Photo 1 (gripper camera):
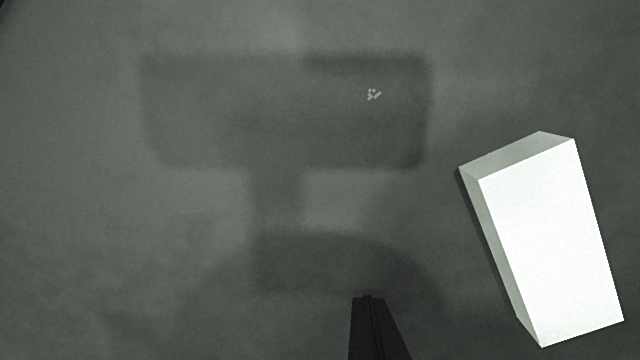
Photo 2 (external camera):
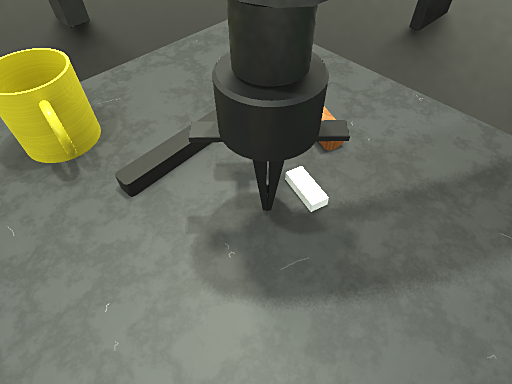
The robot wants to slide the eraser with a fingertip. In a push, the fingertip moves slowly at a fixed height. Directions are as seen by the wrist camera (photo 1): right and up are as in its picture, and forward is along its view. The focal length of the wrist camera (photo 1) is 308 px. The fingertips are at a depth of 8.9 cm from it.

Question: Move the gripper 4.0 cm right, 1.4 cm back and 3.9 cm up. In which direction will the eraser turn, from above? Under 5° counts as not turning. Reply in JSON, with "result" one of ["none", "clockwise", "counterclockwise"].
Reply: {"result": "clockwise"}

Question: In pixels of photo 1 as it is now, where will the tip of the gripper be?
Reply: (539, 176)

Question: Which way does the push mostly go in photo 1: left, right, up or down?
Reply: right

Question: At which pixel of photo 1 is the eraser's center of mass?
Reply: (540, 243)
